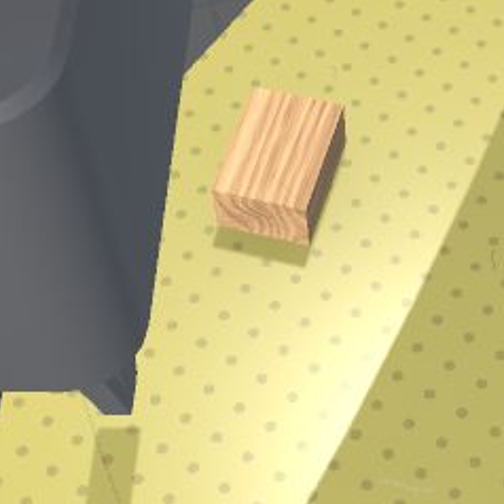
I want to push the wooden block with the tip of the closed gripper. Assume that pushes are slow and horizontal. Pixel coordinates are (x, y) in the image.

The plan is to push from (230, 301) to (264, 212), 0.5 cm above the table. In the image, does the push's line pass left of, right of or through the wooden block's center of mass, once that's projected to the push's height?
Through it

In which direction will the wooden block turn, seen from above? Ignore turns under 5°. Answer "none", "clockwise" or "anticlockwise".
none
